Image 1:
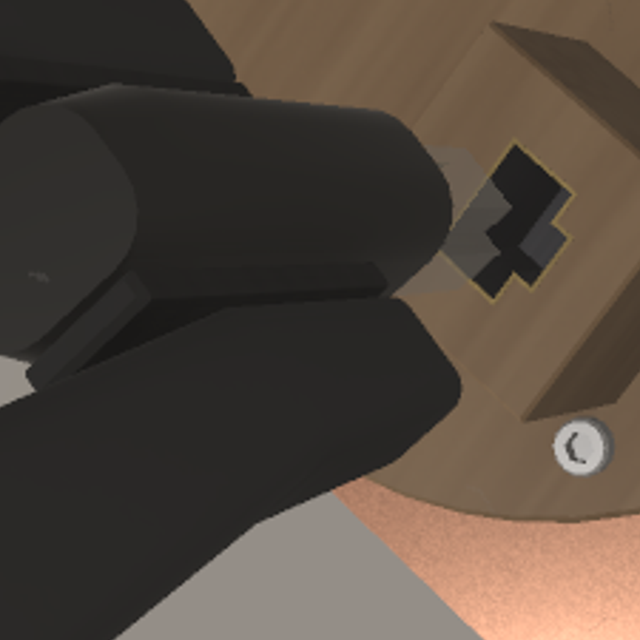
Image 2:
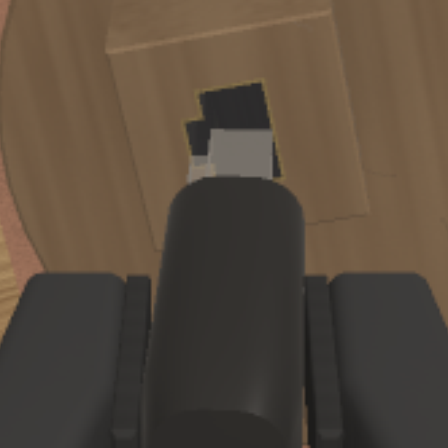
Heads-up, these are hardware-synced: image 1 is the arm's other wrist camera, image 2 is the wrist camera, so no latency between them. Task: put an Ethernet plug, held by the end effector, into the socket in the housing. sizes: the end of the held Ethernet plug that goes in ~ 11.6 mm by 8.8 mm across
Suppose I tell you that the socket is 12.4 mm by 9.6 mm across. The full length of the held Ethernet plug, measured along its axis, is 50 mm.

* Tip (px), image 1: [442, 221]
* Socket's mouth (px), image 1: [504, 221]
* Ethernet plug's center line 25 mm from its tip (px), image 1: [273, 224]
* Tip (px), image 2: [242, 175]
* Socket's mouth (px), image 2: [240, 135]
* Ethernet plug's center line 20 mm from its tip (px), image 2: [234, 277]
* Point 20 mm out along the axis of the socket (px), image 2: [241, 221]
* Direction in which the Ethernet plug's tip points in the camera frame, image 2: [0.05, -0.39, 0.92]
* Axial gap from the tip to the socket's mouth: 10 mm
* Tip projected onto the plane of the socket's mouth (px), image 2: [241, 134]
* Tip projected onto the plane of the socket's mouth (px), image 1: [502, 221]
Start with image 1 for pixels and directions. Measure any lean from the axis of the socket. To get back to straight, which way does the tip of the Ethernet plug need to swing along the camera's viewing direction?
Toward the camera
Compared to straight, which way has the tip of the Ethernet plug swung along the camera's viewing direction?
Away from the camera
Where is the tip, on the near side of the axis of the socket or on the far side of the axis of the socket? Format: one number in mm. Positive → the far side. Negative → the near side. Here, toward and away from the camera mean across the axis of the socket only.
0
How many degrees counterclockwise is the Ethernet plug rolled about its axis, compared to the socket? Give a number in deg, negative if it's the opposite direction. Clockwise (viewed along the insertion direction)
-11
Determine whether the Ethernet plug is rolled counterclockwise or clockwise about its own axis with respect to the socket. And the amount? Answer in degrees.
Clockwise, 11 degrees
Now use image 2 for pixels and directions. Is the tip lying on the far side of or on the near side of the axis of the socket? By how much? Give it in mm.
0 mm
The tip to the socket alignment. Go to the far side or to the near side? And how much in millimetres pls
0 mm
